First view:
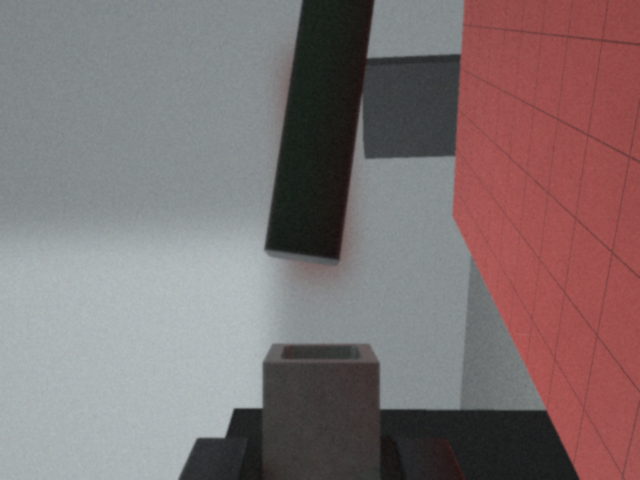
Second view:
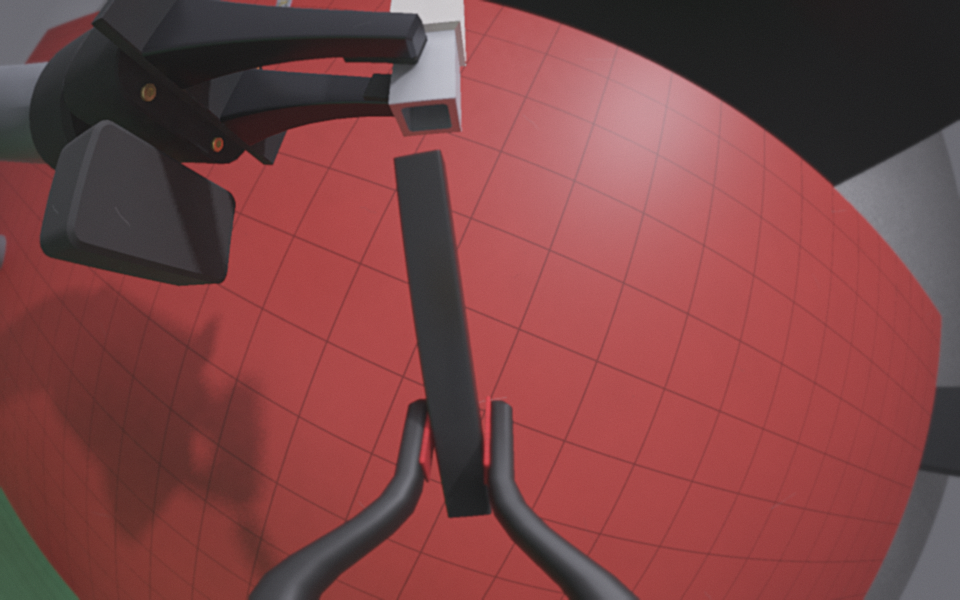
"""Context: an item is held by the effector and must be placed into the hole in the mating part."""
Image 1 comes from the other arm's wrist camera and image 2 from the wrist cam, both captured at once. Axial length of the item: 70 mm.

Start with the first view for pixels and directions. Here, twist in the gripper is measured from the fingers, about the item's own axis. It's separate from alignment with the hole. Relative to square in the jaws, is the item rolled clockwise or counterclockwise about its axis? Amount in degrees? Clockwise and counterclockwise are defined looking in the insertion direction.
clockwise, 1°
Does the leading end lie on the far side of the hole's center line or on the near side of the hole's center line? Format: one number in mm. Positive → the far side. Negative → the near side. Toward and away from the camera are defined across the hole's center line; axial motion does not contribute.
-0.8
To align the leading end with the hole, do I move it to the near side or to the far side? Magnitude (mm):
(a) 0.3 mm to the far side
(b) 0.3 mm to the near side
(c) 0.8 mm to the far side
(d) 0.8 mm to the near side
c
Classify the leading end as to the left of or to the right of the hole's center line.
left
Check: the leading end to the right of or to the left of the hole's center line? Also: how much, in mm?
left, 2.3 mm
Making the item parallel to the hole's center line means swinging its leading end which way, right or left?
right
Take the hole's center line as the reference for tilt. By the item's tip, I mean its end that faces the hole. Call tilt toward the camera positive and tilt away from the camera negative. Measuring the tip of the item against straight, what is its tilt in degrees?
+6°
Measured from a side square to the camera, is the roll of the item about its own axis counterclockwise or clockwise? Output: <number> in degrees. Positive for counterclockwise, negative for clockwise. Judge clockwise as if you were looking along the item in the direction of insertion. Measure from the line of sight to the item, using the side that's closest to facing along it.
-2
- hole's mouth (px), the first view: (320, 352)
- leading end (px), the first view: (302, 258)
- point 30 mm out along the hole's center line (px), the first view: (320, 113)
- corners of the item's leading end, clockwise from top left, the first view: (263, 249), (339, 260), (337, 266), (269, 257)
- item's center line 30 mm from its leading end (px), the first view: (334, 32)
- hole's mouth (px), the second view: (427, 118)
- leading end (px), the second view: (420, 161)
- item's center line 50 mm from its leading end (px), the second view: (456, 418)
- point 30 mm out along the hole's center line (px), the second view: (426, 254)
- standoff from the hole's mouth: 11.7 mm
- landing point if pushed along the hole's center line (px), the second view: (421, 112)
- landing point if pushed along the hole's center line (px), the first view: (302, 353)
